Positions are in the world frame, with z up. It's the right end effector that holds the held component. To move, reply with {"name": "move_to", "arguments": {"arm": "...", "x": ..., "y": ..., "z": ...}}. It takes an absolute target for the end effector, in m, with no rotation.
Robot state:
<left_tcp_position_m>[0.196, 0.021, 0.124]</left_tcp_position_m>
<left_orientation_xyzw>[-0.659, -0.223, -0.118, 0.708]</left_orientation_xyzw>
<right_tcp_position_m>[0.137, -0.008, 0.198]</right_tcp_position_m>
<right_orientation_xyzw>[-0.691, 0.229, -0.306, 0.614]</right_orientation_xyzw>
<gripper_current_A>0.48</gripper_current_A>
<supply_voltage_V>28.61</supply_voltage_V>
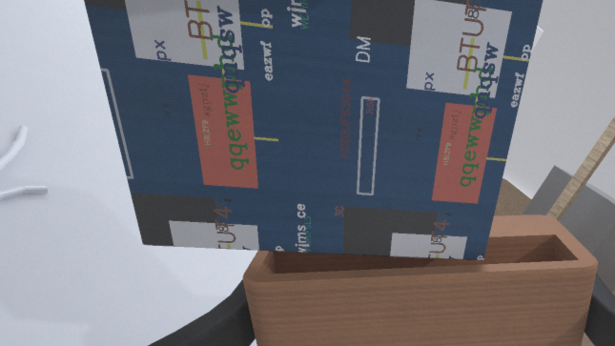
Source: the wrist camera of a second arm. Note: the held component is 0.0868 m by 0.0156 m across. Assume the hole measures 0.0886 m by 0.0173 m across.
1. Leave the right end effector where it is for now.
{"name": "move_to", "arguments": {"arm": "right", "x": 0.137, "y": -0.008, "z": 0.198}}
